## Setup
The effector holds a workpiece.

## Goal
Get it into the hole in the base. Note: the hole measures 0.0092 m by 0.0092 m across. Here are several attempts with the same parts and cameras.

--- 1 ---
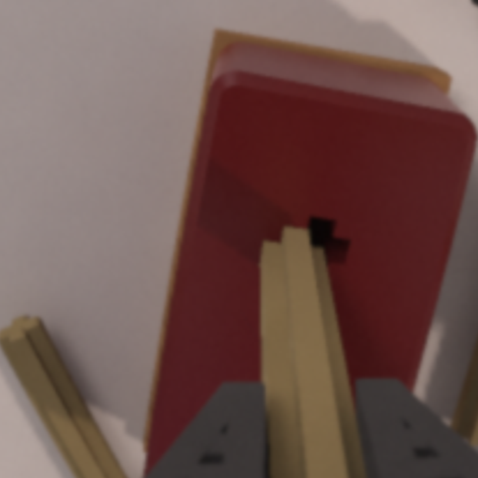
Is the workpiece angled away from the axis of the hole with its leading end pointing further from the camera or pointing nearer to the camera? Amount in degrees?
0°
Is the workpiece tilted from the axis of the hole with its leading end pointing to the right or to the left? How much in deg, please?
0°
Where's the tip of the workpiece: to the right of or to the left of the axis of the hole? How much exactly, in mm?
3.8 mm left
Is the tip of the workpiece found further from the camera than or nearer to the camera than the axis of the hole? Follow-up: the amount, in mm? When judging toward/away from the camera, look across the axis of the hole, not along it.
0.2 mm further
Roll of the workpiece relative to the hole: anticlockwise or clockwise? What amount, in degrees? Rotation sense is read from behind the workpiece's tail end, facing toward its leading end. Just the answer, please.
3° anticlockwise
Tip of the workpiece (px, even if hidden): [291, 254]
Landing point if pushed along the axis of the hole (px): [291, 252]
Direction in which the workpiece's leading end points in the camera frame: [-0.09, -0.14, 0.99]

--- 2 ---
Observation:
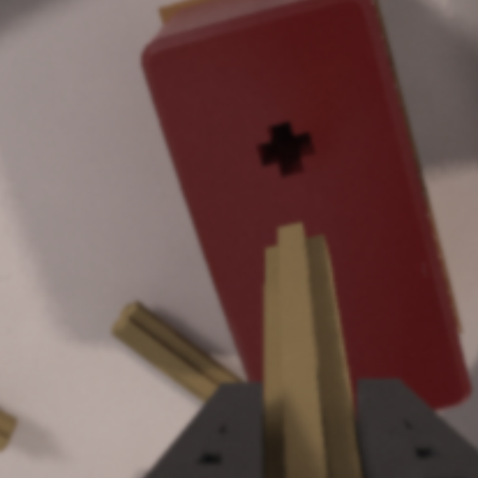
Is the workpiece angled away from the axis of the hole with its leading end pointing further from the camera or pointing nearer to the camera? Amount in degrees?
4° further
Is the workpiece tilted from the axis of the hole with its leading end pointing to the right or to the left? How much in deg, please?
3° left
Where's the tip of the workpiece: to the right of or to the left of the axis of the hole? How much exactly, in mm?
3.5 mm right
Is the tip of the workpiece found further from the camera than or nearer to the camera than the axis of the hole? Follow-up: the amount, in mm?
7.1 mm further
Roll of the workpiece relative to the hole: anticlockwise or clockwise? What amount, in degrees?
2° clockwise
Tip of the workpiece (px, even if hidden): [297, 250]
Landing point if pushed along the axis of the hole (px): [302, 191]
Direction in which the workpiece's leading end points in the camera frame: [-0.07, -0.16, 0.98]

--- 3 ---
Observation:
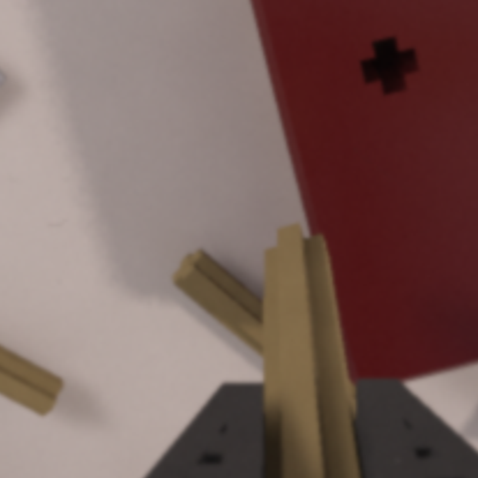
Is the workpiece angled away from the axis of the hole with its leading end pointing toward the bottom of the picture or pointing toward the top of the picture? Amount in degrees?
0°
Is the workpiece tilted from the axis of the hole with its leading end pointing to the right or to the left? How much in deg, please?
1° left
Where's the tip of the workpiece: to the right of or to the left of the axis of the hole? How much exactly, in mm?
15.7 mm left
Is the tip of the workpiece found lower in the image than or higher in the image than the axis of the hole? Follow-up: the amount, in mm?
22.6 mm lower
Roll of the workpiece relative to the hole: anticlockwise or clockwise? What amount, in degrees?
2° anticlockwise
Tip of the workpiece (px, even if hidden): [296, 250]
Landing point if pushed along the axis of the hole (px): [294, 200]
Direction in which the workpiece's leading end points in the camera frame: [-0.07, -0.16, 0.98]

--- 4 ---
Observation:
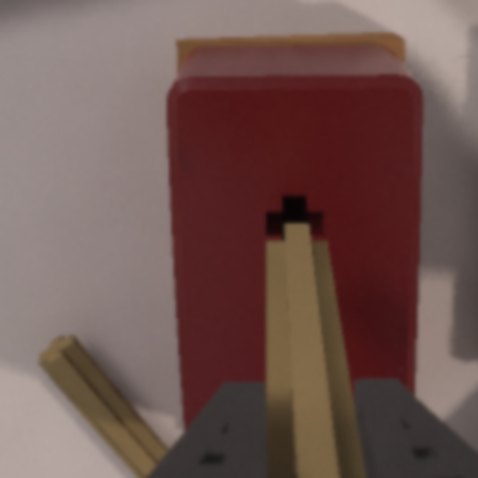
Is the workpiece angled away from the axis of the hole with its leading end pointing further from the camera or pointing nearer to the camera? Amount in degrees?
0°
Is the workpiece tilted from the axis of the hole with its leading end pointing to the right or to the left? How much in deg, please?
0°
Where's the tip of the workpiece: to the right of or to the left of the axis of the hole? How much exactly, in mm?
0.0 mm
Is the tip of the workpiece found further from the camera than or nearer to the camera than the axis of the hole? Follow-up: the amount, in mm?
0.0 mm
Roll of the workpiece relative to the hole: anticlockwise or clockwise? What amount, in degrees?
0°
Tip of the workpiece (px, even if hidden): [296, 250]
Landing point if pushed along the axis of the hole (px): [294, 223]
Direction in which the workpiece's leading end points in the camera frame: [-0.07, -0.16, 0.98]

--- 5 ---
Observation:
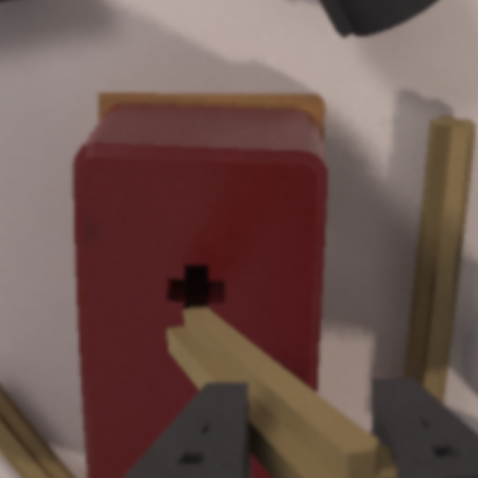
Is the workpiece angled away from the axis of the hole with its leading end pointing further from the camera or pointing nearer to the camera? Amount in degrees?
18° further
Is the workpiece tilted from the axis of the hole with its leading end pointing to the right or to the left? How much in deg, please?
12° left
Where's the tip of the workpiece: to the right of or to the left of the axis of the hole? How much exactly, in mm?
1.2 mm right
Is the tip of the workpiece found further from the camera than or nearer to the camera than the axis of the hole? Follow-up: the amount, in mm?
1.5 mm further
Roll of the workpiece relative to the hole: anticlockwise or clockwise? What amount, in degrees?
3° anticlockwise
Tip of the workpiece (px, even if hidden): [196, 336]
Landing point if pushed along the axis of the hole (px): [201, 300]
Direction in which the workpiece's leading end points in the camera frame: [-0.33, 0.11, 0.94]

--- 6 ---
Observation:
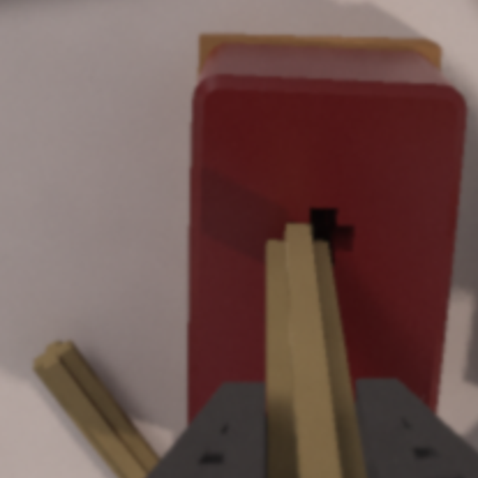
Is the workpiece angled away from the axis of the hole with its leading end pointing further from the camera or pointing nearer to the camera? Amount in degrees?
0°
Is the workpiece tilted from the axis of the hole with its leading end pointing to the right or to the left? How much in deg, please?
0°
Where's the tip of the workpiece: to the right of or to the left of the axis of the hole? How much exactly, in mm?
3.9 mm left
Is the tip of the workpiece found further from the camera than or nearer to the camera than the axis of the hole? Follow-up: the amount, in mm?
1.1 mm further
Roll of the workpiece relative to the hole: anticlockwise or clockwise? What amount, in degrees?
1° anticlockwise
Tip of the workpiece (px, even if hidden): [296, 250]
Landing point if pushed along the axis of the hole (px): [296, 247]
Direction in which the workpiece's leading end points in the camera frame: [-0.07, -0.16, 0.98]

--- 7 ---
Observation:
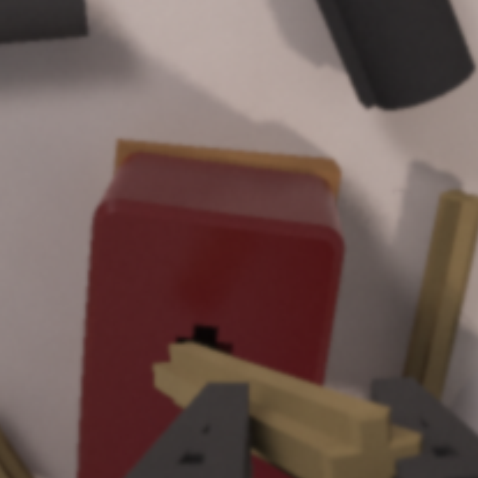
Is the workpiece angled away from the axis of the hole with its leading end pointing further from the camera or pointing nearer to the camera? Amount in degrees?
24° further
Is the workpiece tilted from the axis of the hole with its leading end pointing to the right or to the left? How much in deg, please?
14° left
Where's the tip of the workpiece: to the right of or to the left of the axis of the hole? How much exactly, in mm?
2.6 mm left
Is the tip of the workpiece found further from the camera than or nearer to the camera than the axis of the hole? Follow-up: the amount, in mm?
2.7 mm nearer
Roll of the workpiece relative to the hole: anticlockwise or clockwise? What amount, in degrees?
8° anticlockwise
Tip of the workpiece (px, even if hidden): [182, 372]
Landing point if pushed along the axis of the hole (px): [189, 333]
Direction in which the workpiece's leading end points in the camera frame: [-0.37, 0.21, 0.90]

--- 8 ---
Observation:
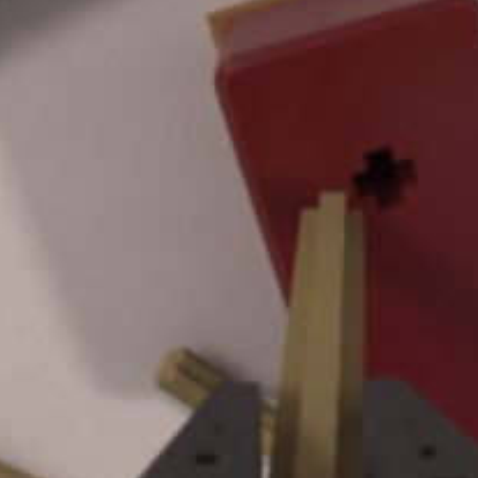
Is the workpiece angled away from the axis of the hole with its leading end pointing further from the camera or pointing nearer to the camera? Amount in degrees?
0°
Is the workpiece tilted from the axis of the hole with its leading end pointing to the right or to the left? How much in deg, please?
6° right
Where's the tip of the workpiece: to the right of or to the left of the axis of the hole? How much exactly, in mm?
8.7 mm left
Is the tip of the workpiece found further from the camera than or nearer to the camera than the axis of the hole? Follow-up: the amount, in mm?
2.9 mm further
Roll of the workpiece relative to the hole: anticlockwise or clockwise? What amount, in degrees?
16° clockwise
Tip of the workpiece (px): [332, 218]
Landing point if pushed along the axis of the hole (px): [331, 213]
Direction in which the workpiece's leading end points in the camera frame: [0.02, -0.26, 0.97]
